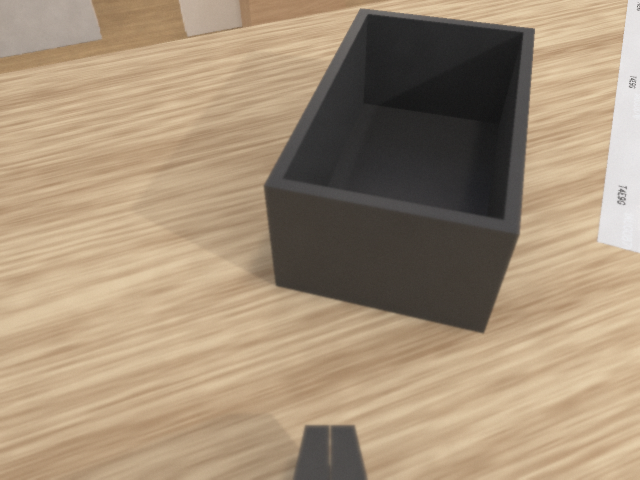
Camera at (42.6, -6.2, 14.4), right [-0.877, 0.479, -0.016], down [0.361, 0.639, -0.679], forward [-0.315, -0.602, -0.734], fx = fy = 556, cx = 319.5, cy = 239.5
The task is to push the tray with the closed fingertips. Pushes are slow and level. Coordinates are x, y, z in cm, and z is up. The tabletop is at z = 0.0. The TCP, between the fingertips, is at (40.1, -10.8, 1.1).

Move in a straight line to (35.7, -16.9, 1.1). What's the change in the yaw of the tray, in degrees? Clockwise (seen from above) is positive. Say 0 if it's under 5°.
6

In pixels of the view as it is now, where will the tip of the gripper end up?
(354, 231)

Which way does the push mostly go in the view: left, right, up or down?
up

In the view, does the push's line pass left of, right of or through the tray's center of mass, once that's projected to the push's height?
Left of it

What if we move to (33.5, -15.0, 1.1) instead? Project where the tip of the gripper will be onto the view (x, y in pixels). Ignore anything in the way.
(445, 245)

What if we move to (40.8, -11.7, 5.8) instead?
(274, 332)
